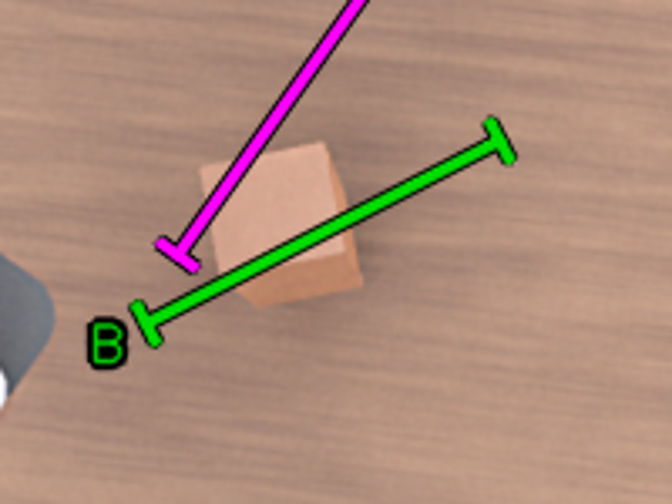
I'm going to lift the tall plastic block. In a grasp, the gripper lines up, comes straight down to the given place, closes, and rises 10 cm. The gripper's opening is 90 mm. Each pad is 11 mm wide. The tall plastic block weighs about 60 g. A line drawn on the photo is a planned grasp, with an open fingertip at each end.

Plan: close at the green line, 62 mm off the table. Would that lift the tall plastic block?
Yes.
